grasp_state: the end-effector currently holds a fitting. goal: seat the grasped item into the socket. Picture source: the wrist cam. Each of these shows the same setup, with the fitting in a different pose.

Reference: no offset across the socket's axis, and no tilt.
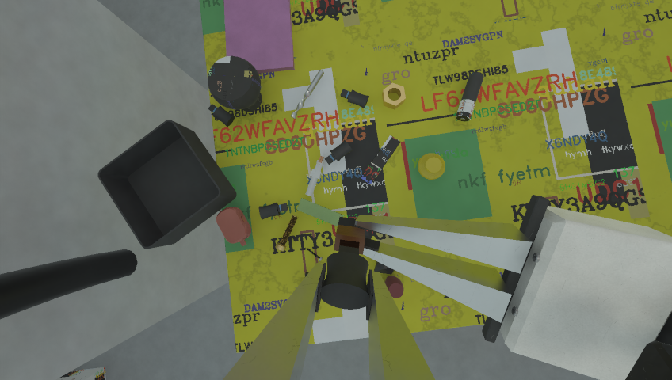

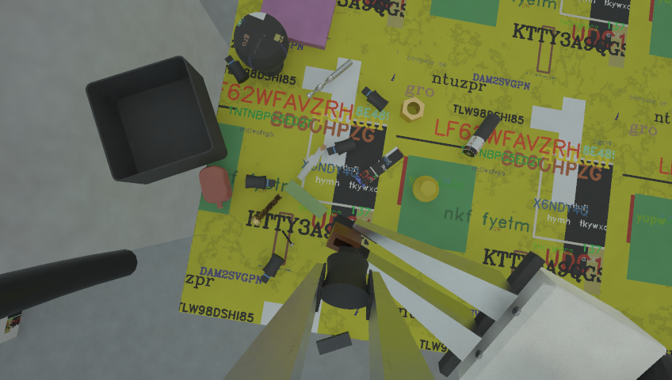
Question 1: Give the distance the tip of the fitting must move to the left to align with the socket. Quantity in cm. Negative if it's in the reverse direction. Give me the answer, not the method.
0.35
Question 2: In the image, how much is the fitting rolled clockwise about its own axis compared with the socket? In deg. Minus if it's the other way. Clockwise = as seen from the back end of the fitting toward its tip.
-18
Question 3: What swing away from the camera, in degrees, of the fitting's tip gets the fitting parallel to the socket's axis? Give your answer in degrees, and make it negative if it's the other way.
0
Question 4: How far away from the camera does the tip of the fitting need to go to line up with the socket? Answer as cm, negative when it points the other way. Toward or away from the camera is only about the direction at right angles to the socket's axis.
-0.13
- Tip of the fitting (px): (348, 250)
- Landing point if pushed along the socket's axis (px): (349, 248)
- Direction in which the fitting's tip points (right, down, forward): [0.09, -0.24, 0.97]
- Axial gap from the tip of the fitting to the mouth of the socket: 0.25 cm

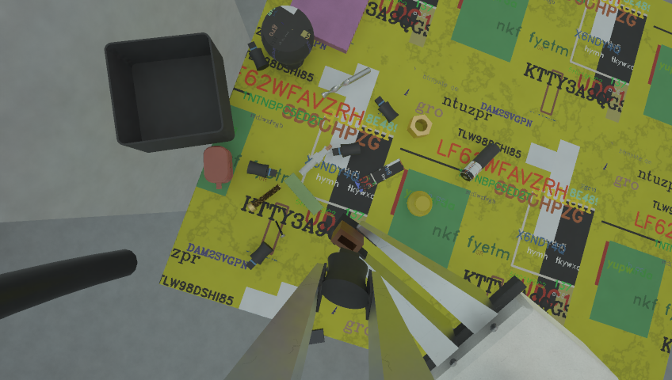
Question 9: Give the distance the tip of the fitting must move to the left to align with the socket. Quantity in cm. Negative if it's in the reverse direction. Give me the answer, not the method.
0.17
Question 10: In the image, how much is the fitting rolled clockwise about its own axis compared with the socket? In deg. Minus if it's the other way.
-17
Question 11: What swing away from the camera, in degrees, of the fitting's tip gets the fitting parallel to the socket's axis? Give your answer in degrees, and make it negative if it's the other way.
-3
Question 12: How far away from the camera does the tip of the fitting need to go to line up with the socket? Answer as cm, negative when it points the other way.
-0.06
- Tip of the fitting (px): (349, 253)
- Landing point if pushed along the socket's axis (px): (349, 244)
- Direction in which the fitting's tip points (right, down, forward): [0.09, -0.17, 0.98]
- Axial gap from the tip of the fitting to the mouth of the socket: 1.26 cm

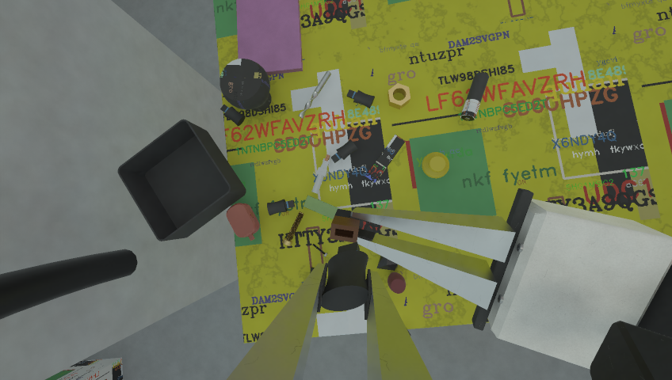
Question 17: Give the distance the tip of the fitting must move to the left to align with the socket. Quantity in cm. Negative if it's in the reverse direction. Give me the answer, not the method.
0.48
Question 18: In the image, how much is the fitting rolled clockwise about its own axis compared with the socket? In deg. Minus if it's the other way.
-25
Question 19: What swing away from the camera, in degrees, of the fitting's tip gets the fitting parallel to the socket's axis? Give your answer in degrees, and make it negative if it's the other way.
3
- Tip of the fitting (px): (349, 247)
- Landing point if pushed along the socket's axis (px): (351, 234)
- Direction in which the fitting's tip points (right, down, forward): [0.09, -0.30, 0.95]
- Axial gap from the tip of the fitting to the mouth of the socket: 1.94 cm

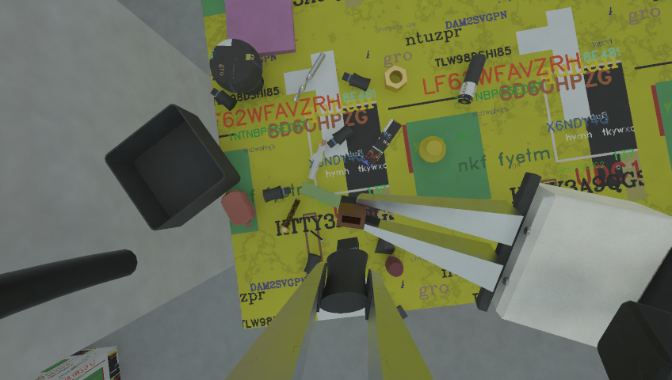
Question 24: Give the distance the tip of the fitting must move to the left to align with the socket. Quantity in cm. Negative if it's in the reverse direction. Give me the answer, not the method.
-0.02
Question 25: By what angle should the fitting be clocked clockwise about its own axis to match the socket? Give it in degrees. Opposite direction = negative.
20
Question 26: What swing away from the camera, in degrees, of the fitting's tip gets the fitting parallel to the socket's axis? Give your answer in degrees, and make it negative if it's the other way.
9
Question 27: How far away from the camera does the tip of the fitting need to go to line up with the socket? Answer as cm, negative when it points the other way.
-0.41
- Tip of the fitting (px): (348, 241)
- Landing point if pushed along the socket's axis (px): (350, 225)
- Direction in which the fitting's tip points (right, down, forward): [0.09, -0.43, 0.90]
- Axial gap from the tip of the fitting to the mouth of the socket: 2.09 cm

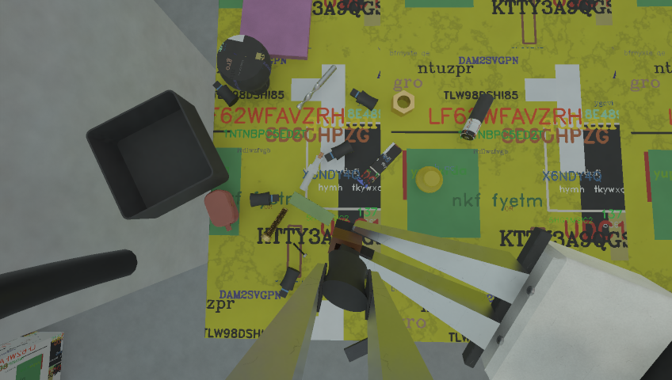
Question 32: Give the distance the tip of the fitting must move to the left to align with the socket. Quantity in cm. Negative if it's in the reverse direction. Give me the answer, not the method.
0.24
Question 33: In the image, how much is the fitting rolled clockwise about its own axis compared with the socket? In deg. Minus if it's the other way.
11
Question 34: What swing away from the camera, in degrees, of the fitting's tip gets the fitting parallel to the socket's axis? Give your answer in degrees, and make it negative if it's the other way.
0
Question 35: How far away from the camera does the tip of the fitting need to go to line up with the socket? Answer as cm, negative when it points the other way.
0.04
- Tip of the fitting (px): (348, 250)
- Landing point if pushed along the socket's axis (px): (348, 249)
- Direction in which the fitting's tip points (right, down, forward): [0.09, -0.23, 0.97]
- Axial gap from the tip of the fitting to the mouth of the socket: 0.14 cm

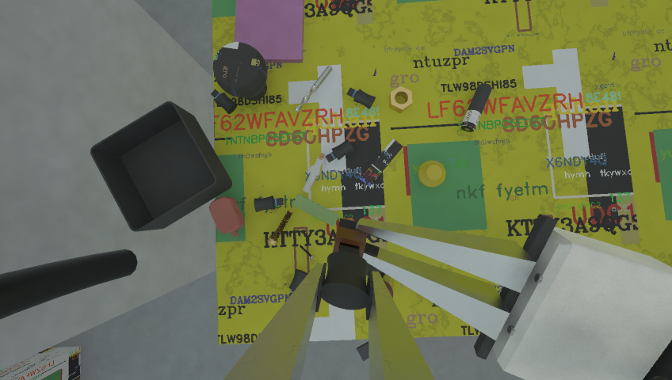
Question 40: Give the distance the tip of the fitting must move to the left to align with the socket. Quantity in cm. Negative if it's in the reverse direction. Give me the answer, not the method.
0.00
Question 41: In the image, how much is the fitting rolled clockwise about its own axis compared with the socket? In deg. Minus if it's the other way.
0
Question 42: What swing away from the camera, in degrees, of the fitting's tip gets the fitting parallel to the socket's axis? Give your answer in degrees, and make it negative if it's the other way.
0
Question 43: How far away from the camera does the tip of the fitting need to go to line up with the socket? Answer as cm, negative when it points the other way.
-0.01
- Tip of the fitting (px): (348, 250)
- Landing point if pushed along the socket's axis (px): (349, 248)
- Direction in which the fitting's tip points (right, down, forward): [0.09, -0.24, 0.97]
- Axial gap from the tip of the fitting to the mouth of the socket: 0.24 cm

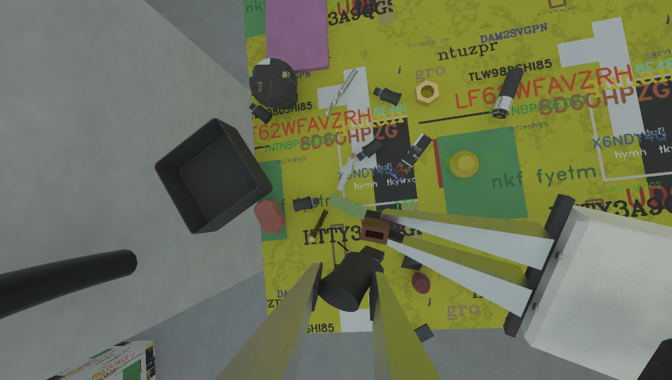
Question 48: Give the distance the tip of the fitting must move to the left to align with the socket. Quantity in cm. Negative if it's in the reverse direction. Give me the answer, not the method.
0.20
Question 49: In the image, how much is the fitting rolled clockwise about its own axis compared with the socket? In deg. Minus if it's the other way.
1
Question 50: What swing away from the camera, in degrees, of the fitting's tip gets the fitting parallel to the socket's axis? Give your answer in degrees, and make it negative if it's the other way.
4
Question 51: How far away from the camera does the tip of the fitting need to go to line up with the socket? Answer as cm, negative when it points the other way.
0.13
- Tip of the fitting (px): (374, 251)
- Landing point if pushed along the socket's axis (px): (377, 233)
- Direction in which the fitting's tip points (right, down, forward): [0.50, -0.25, 0.83]
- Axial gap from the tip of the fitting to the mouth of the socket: 2.57 cm
